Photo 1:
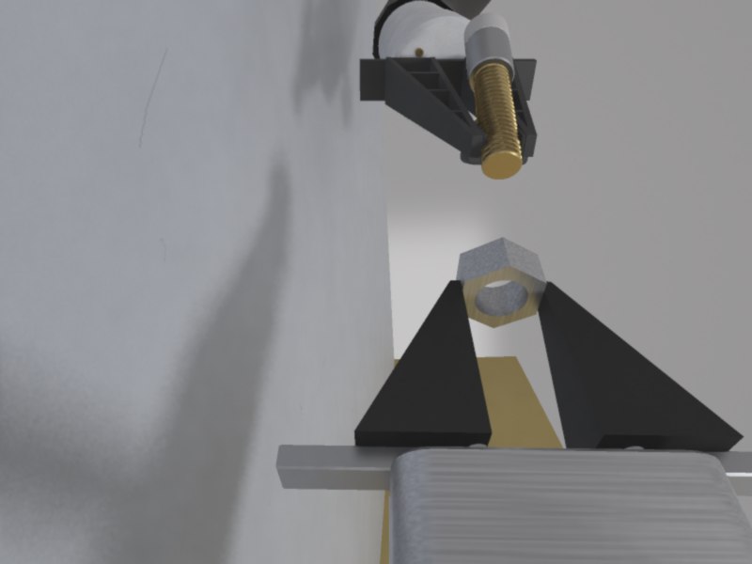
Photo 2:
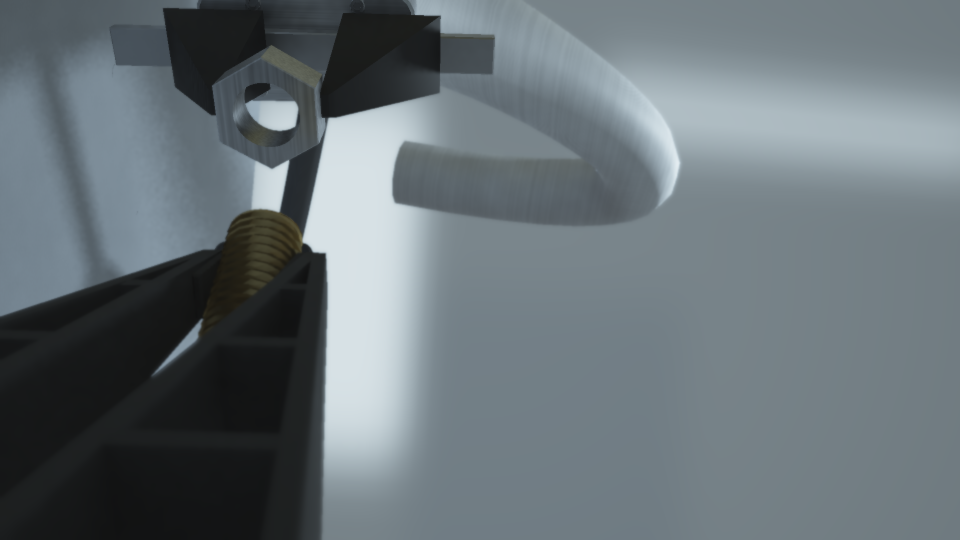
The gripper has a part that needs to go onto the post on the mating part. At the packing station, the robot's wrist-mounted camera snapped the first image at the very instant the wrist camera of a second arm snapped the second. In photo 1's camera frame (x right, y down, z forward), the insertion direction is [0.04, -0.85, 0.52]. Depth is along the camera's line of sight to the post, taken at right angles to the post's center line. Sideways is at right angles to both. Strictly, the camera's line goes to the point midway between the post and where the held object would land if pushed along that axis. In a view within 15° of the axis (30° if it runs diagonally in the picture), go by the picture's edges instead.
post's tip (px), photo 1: (501, 166)
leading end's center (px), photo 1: (494, 269)
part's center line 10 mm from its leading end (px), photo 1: (499, 290)
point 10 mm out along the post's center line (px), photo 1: (504, 186)
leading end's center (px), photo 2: (266, 115)
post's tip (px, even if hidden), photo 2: (266, 236)
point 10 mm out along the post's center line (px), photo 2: (272, 207)
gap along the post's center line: 47 mm
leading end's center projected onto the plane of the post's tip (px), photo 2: (234, 232)
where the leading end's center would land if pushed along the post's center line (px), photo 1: (485, 168)
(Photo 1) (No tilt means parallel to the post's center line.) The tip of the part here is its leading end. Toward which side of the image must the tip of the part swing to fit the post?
Right
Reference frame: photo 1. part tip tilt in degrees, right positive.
-5
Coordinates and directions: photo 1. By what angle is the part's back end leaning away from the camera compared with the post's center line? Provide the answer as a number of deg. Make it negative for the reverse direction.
-12
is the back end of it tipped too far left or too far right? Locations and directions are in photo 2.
right
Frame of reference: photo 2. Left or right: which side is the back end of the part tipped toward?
Right
